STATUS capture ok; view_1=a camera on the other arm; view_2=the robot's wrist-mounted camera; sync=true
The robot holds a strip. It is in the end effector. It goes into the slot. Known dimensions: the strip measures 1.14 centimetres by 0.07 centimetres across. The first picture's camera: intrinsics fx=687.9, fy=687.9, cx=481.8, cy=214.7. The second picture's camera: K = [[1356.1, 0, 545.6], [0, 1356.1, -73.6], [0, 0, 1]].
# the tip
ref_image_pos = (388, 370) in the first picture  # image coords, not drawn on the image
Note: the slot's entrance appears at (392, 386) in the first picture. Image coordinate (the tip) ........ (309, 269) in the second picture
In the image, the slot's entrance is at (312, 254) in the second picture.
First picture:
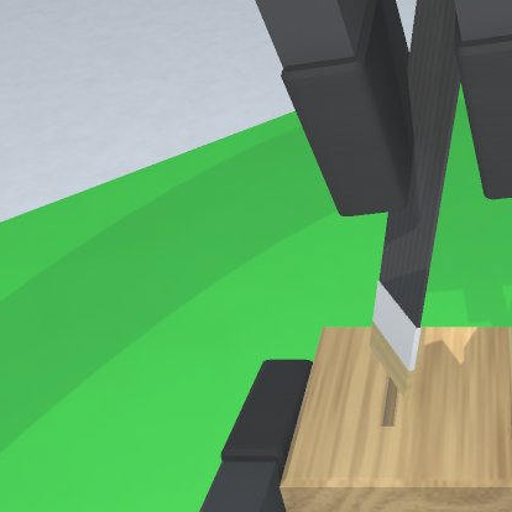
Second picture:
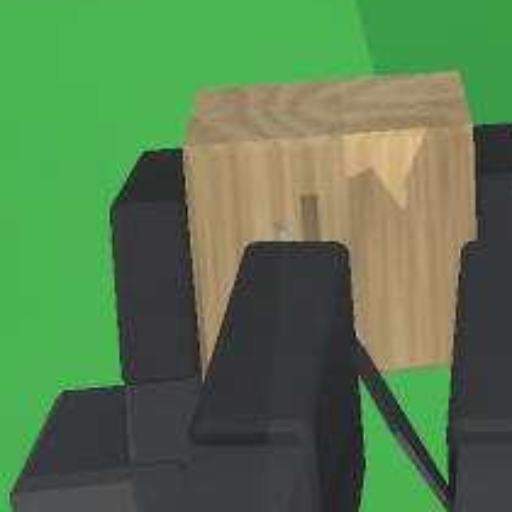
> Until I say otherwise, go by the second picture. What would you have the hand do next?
Tilt the strip's rear end 9° left and 13° away from the camera, pivoting on its tip. Twist it 29° clockwise, as seen from its rear end. Then guide it straight in.
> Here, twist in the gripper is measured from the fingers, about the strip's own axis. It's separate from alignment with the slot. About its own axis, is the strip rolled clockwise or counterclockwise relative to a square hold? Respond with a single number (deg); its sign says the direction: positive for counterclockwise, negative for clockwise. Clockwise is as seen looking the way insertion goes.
+33
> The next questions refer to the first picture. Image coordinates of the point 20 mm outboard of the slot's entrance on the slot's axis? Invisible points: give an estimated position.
(379, 267)
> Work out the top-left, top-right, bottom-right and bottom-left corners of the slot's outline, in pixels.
(392, 353), (402, 353), (392, 424), (381, 424)
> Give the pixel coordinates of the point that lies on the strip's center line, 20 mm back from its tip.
(409, 229)
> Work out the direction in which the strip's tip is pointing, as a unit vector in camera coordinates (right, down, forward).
[-0.17, 0.91, 0.38]
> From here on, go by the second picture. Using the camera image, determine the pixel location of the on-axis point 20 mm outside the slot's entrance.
(310, 368)
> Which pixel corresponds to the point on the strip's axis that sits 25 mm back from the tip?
(358, 353)
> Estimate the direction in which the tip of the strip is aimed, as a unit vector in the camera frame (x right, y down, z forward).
[-0.32, -0.02, 0.95]
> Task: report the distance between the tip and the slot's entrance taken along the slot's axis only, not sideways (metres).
0.003
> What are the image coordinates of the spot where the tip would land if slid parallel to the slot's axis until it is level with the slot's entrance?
(309, 254)
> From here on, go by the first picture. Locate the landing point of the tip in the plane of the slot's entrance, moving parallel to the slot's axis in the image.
(390, 386)
